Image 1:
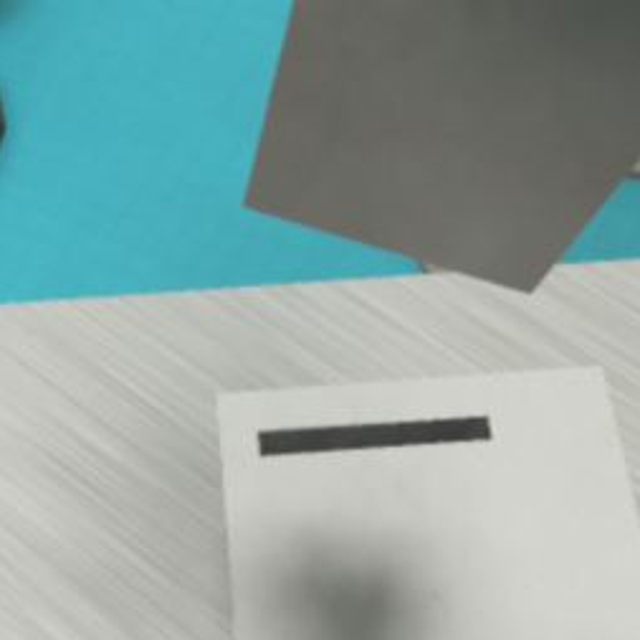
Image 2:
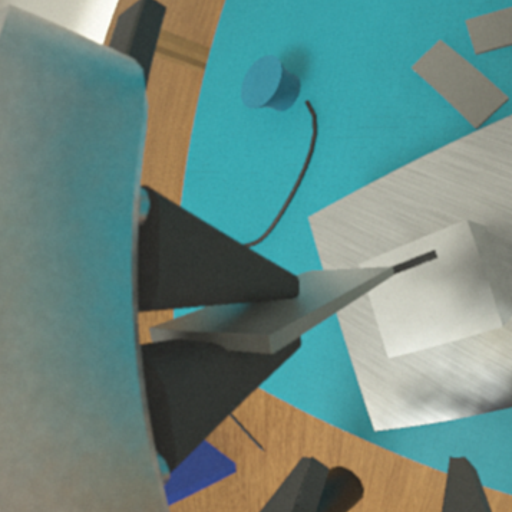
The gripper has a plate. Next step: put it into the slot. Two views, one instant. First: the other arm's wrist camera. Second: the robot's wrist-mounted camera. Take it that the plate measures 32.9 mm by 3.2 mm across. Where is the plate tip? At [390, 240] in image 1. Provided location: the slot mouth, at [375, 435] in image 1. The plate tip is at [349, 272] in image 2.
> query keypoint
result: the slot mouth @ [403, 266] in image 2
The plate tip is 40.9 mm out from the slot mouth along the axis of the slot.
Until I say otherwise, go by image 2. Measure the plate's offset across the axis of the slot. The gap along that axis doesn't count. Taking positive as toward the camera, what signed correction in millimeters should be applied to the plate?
+2.4 mm

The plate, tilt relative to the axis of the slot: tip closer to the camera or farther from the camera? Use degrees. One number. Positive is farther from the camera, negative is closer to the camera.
10.7

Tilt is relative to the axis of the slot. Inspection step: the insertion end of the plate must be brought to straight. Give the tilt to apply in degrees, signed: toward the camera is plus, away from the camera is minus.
10.7°

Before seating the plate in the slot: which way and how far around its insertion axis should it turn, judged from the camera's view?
counterclockwise 17.3°

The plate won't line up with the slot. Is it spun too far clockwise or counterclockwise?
It's spun 17.3° too far clockwise.

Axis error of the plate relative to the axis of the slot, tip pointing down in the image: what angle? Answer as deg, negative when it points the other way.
-7.5

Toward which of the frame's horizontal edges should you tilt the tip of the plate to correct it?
Toward the bottom edge
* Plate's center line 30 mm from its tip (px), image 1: [492, 36]
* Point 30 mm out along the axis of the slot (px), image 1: [401, 301]
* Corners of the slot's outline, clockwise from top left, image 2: [372, 274], [434, 249], [437, 257], [374, 281]
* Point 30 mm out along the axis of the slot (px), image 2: [370, 268]
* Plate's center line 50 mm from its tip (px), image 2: [274, 306]
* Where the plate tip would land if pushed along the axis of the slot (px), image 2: [399, 268]
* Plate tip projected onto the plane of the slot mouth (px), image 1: [357, 437]

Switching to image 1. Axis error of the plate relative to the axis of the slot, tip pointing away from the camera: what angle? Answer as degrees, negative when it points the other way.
7.5
